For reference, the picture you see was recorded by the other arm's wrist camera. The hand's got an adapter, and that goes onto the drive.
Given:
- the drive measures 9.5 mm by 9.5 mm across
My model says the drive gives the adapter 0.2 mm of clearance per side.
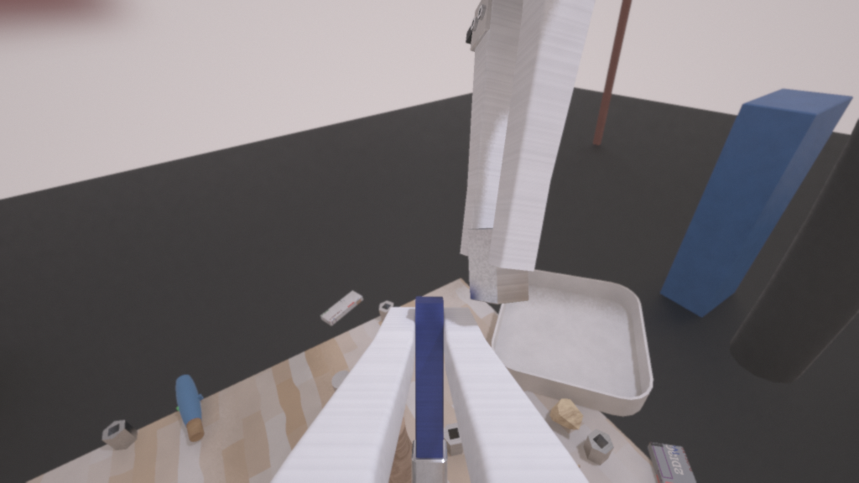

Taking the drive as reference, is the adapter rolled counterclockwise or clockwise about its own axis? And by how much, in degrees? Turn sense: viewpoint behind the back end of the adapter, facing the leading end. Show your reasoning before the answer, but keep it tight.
Across its leading end, its midline runs from [472, 299] to [526, 293]
Matched to the drive, that would run from [470, 297] to [529, 295]
So it's rolled about 15° counterclockwise
Answer: Counterclockwise, 15°
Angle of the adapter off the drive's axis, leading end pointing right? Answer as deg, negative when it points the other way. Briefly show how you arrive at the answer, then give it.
Leading end at [499, 296]
10 mm back along its center line: [499, 267]
If it were straight, that would be at [500, 267]
The difference has a component of 1.3 px left
At about 2.95 px/mm, that's 1.3 / 2.95 = 0.4 mm
Its back end leans asin(0.4 / 10) = 2° that way, so its leading end points right
Answer: 2
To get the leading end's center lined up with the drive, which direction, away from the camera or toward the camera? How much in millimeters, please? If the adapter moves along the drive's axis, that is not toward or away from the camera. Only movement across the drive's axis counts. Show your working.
Leading end at [499, 296], drive at [429, 299]
Gap along the axis ≈ 0.6 mm
Pushed straight on, it lands at [499, 298]
Its miss has a component of 3.0 px away from the camera
Scale that way ≈ 0.68 px/mm
Offset = 3.0 / 0.68 = 4.4 mm
Answer: Toward, 4.4 mm
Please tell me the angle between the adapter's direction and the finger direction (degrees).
10°
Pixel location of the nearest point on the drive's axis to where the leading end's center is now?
[429, 297]
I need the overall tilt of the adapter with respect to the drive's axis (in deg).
3°
